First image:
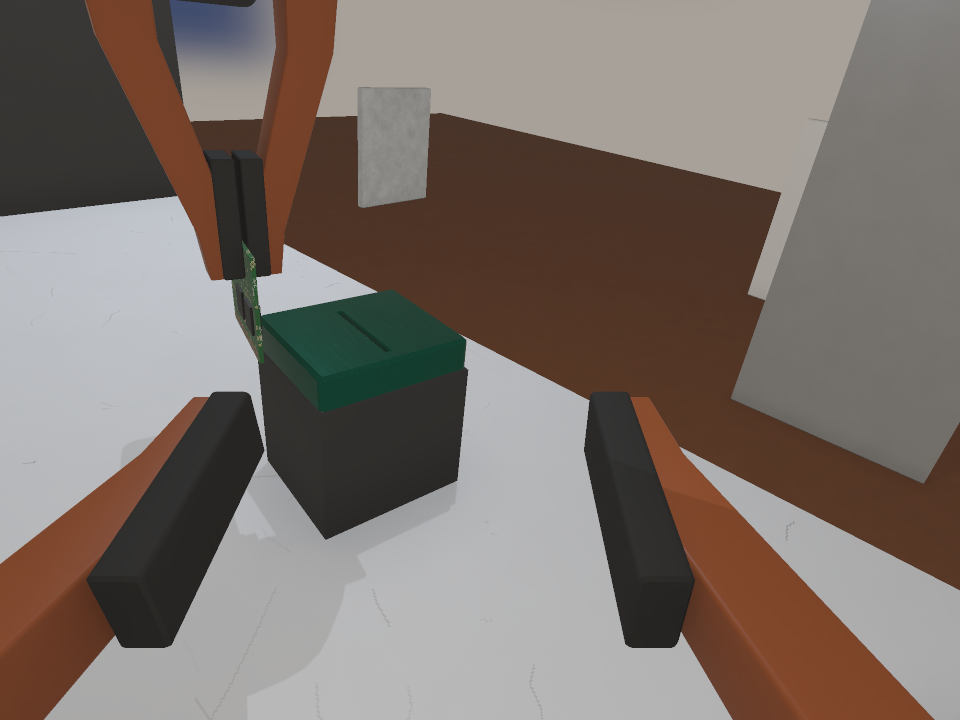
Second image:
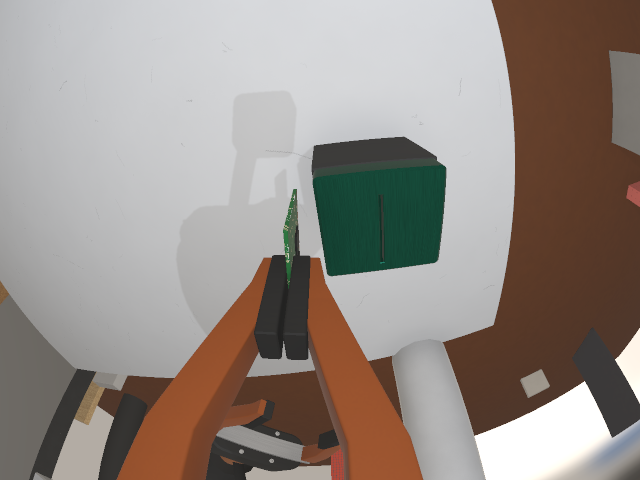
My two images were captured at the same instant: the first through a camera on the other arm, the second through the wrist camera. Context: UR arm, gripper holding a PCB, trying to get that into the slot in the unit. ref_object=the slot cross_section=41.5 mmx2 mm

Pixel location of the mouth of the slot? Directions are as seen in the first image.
(362, 330)
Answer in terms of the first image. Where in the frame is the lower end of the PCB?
(249, 339)
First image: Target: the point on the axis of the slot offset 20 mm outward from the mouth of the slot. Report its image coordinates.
(362, 286)
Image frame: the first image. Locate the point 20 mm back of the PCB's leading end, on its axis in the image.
(244, 291)
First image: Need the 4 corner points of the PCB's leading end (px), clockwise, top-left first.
(235, 317), (239, 317), (264, 363), (259, 363)
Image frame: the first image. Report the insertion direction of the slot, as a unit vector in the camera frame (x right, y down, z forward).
[-0.10, 0.87, 0.48]
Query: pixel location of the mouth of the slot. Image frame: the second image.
(382, 231)
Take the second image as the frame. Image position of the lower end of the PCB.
(296, 226)
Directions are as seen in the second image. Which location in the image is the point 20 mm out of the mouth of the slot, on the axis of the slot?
(390, 252)
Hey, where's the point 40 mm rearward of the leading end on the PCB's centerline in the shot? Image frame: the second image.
(289, 276)
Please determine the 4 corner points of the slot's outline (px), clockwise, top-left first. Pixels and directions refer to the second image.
(378, 195), (382, 195), (384, 262), (380, 262)
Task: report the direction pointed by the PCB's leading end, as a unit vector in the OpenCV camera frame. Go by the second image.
[0.00, -0.52, 0.85]
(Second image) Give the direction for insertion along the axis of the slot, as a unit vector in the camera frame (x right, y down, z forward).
[0.00, -0.52, 0.85]
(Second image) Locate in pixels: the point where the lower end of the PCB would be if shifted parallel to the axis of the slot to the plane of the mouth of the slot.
(297, 224)
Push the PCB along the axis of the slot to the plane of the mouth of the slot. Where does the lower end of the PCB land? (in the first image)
(249, 343)
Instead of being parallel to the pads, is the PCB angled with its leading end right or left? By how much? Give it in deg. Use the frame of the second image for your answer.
0 deg
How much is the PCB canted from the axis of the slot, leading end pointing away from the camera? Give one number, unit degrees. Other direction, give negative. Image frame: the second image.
0
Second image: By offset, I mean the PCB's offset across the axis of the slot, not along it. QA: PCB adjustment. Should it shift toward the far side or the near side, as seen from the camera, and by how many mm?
Far side, 10.8 mm
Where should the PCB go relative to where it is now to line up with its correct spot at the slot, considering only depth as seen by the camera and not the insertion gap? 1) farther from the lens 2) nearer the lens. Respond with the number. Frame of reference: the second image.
1
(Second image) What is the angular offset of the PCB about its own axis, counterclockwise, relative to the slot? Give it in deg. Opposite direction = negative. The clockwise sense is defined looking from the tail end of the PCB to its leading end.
-8
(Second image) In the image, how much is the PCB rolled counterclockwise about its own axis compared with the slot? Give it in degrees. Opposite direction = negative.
-8
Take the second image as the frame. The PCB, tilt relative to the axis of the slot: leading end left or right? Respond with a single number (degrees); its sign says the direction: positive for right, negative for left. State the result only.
0
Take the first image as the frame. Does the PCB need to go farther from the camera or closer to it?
Farther from the camera, by 8.3 mm.
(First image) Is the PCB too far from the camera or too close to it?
Too close to the camera, by 8.3 mm.
